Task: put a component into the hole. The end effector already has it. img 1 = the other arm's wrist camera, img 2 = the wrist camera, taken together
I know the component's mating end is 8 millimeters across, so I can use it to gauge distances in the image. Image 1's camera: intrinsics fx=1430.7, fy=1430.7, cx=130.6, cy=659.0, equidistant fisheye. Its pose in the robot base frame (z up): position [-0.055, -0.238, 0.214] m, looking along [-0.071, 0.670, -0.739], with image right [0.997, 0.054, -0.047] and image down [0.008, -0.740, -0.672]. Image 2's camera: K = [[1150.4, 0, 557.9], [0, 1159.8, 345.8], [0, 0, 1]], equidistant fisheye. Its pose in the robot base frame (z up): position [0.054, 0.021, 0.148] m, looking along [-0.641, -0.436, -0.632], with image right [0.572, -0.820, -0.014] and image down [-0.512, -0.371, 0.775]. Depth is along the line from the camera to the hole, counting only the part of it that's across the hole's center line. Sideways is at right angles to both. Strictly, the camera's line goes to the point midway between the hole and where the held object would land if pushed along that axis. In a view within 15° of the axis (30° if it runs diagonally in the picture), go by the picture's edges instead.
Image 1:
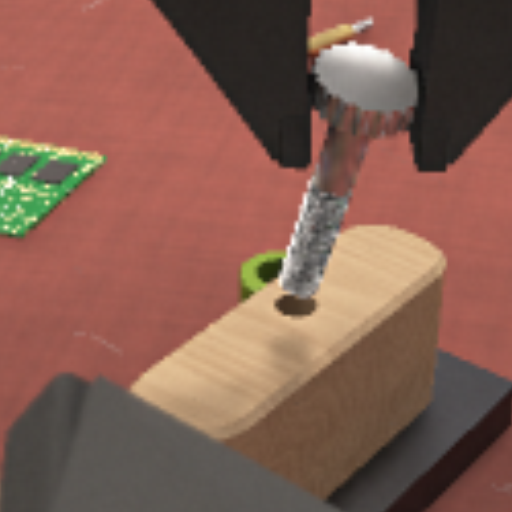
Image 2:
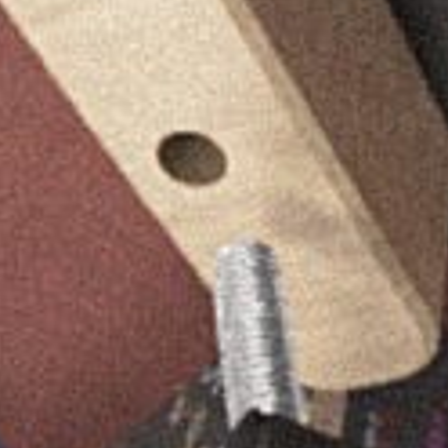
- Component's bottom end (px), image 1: (299,283)
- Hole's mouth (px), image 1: (296,305)
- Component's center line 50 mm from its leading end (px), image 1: (365,86)
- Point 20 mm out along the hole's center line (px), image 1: (298,221)
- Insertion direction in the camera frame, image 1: [0.05, 0.67, 0.74]
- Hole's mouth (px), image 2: (191,159)
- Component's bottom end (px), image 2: (245,264)
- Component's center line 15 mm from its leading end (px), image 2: (259,363)
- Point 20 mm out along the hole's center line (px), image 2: (149,287)
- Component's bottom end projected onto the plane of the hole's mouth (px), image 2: (264,193)
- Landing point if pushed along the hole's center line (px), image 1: (297,331)

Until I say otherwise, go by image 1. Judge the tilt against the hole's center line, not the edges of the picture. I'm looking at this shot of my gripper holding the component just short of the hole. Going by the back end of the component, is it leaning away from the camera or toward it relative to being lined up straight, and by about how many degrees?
Toward the camera, 12.2°

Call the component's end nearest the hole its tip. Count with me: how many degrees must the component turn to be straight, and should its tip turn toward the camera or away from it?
12.2 degrees, toward the camera.

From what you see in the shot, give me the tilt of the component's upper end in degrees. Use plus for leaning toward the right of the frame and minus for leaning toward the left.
12.1°

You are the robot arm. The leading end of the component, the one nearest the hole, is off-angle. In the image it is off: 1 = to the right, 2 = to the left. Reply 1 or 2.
2

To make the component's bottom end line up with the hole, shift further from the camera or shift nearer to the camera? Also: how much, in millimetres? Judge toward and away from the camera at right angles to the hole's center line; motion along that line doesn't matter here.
Further, 9.6 mm

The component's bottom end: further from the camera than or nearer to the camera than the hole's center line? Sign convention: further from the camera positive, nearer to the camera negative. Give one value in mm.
-9.6

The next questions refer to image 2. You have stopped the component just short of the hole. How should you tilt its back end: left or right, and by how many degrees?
Left, 14.5°

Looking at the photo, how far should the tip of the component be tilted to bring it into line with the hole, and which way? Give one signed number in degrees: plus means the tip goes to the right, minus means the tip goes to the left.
14.5°
